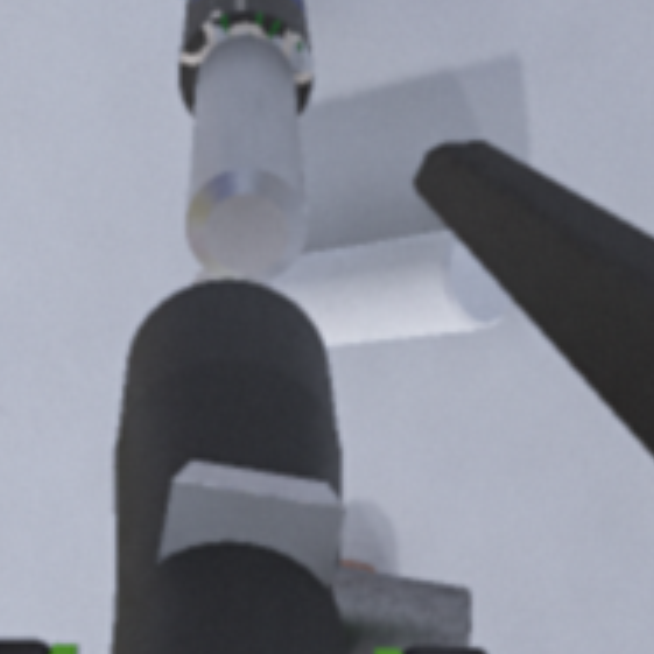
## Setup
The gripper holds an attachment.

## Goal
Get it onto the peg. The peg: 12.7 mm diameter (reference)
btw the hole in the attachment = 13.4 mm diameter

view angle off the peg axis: 20.0°
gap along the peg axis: 2.6 cm
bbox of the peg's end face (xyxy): [204, 193, 289, 273]
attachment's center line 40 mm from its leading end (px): (228, 597)
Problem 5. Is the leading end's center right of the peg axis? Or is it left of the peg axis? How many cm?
left, 0.2 cm
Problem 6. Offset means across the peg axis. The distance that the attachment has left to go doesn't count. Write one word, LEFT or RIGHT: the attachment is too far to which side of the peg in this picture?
LEFT
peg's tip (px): (246, 233)
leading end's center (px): (227, 373)
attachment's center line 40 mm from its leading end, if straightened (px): (223, 606)
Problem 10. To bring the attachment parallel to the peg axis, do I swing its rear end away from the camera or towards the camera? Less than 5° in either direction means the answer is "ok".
ok
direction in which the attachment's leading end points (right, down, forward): [0.01, -0.34, 0.94]
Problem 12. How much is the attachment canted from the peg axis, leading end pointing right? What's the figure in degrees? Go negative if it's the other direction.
-0.5
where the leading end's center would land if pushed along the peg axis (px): (229, 268)
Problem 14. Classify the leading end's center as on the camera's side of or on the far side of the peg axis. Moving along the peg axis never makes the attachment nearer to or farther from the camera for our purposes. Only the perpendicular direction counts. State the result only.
far side
